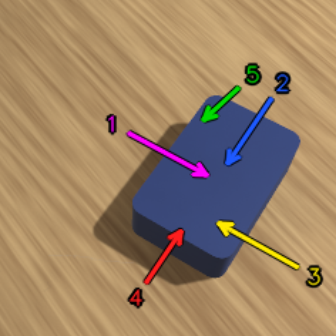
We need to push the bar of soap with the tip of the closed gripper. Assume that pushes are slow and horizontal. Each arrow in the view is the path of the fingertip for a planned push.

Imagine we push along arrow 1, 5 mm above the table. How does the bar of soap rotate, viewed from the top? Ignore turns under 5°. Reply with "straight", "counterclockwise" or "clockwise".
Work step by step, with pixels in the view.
The push goes from (129, 133) to (206, 174).
In the view, it goes mostly right.
The center of mass is at (215, 183). Projected to the push's height, it's at (213, 190).
The push's line passes above the center of mass.
Pushing right, above the center of mass, turns it clockwise.
Answer: clockwise
